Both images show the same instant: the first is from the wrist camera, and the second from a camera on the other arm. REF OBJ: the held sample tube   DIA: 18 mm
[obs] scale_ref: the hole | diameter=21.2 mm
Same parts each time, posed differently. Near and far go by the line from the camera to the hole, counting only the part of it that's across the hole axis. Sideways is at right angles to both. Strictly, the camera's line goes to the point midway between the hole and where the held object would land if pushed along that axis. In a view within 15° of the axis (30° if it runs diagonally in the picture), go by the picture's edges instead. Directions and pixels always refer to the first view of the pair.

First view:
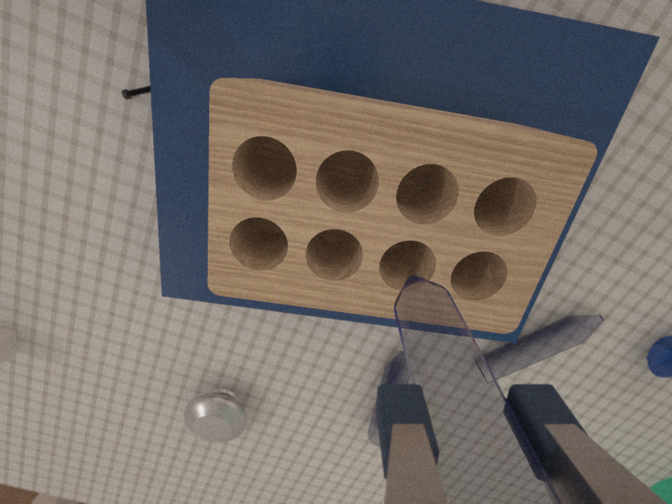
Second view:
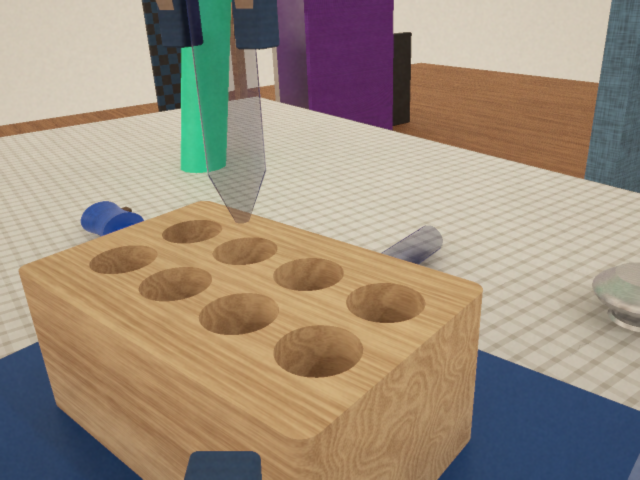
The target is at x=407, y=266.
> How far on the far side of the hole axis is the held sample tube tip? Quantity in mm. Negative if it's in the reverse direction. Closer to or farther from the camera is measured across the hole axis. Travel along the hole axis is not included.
0

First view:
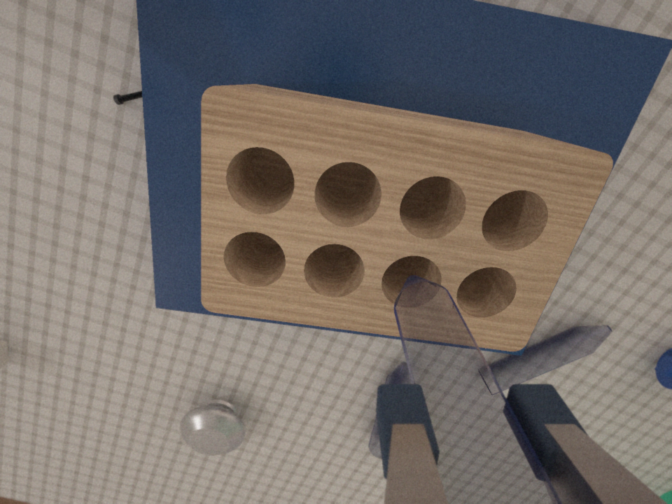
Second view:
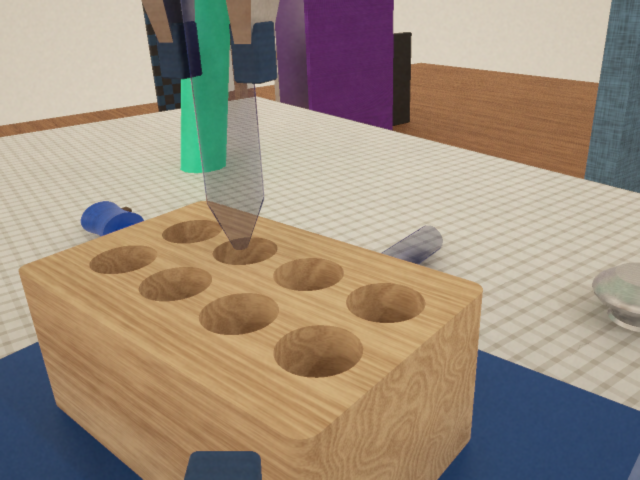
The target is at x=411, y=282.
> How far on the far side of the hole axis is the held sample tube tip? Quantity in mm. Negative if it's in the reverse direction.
-2

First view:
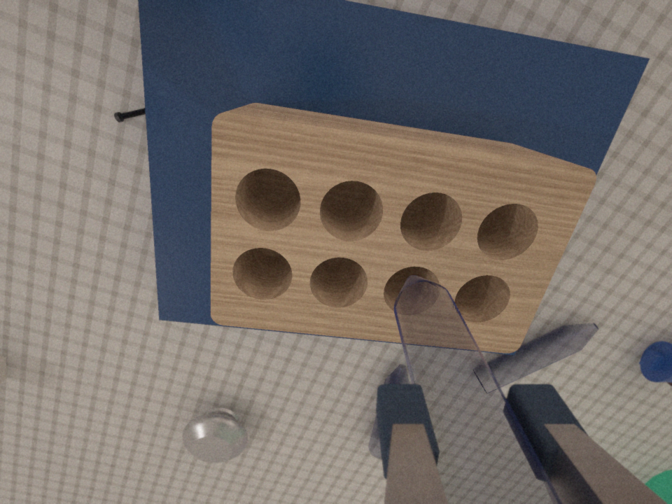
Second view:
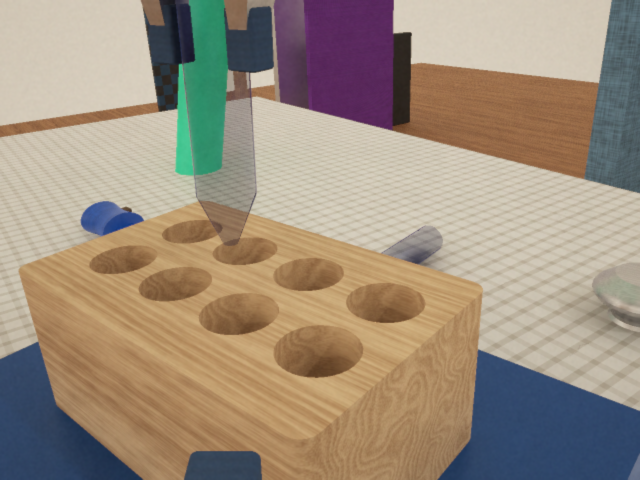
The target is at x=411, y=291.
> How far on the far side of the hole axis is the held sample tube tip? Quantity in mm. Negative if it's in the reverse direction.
-9

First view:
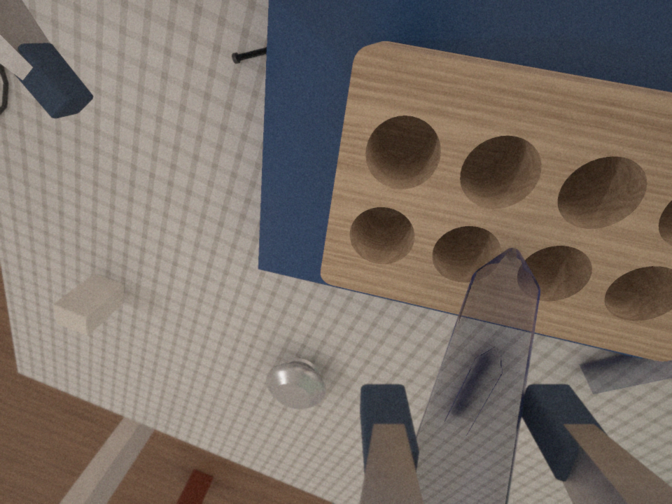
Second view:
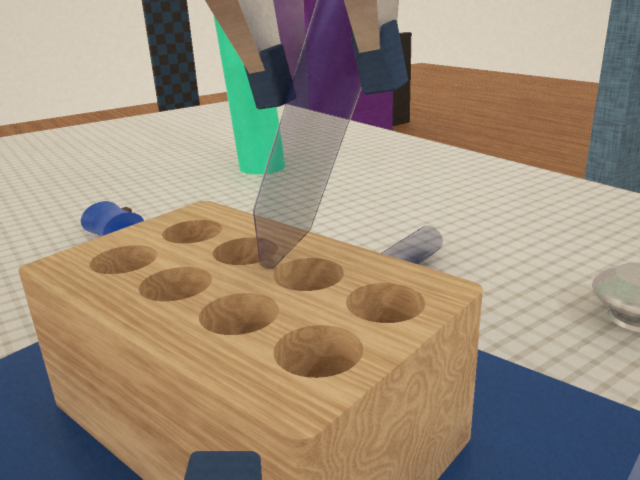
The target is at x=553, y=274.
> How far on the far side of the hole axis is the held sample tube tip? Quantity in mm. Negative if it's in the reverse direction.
-14

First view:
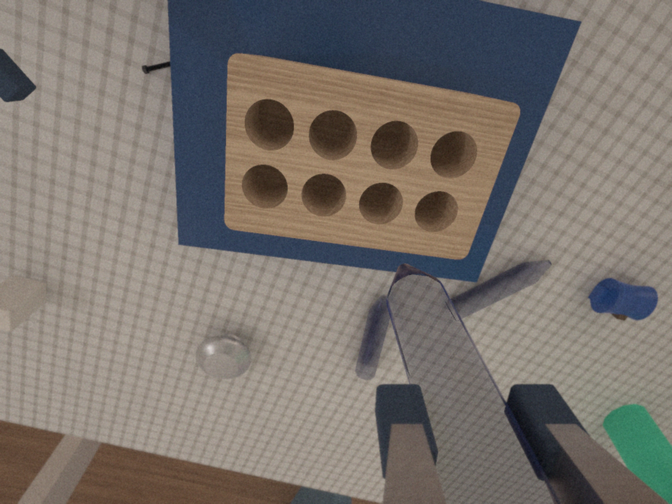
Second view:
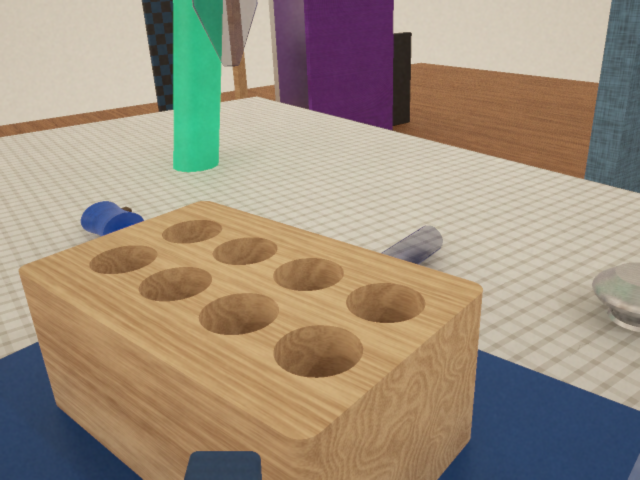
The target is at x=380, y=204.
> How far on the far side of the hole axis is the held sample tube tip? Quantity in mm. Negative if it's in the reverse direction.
2
